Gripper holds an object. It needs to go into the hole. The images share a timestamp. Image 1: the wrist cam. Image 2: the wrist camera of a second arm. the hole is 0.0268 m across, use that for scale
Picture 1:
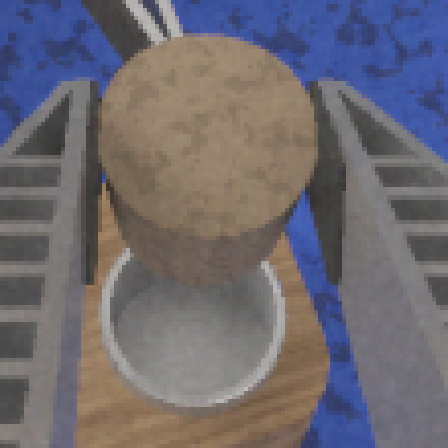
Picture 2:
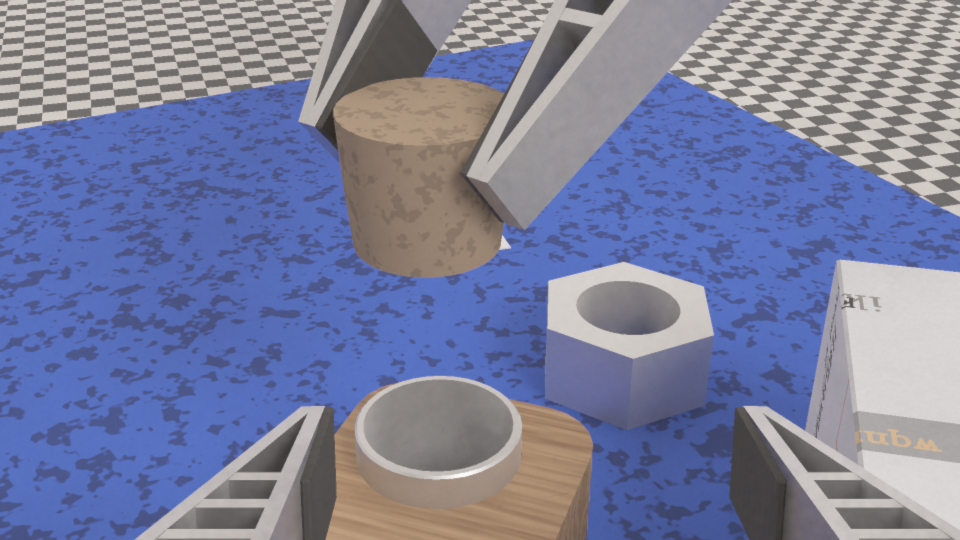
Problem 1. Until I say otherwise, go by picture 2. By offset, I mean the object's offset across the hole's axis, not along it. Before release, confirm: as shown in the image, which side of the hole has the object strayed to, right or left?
Left

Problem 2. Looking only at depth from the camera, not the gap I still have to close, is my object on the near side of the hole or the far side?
It's on the near side.
